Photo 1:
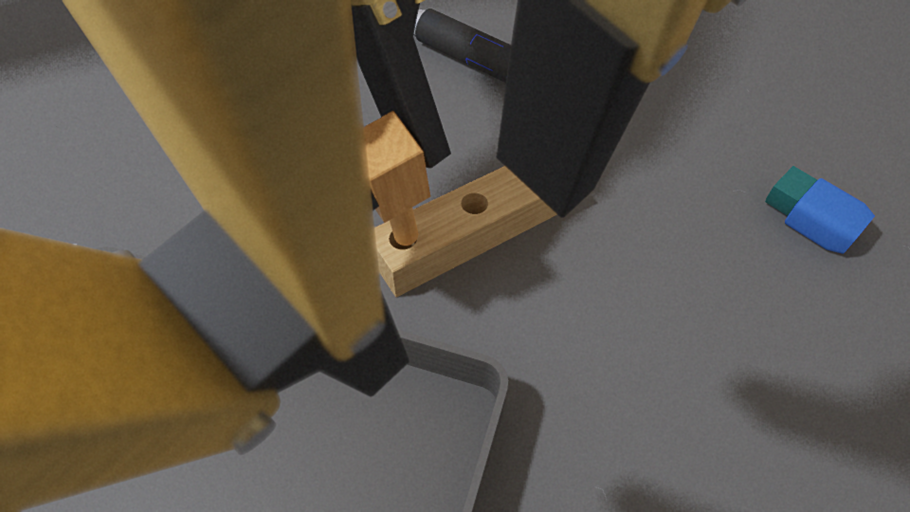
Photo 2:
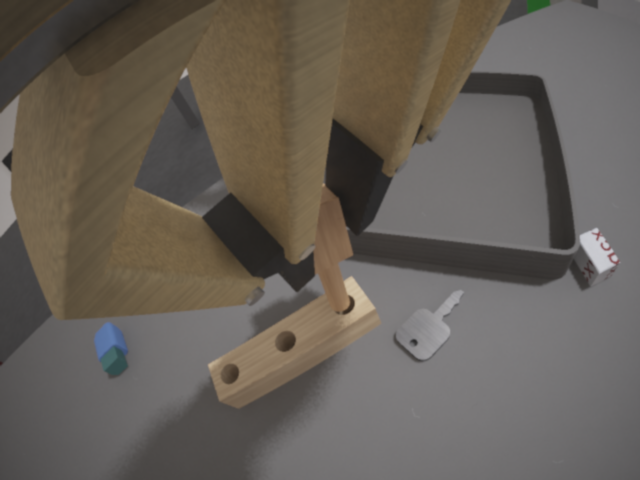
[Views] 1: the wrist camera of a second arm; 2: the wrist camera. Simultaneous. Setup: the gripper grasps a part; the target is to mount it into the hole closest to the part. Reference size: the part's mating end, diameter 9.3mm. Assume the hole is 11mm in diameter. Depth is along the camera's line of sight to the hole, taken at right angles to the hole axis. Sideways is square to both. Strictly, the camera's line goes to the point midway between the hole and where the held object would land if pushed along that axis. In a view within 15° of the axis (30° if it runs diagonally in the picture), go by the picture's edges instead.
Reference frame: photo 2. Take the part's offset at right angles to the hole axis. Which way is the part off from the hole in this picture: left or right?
left
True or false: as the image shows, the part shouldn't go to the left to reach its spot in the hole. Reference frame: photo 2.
True
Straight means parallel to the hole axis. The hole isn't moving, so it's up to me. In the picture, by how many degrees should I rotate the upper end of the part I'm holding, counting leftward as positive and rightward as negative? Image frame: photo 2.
8°
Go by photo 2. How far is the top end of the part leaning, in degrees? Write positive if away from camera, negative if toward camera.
+7°
